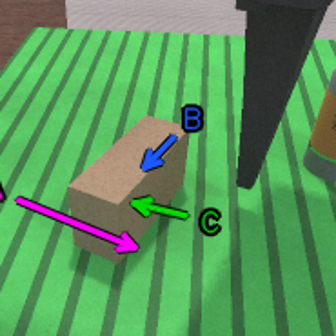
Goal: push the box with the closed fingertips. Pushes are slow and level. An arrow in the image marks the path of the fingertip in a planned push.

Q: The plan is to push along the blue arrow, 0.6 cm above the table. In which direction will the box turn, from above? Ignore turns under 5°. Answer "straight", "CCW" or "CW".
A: straight
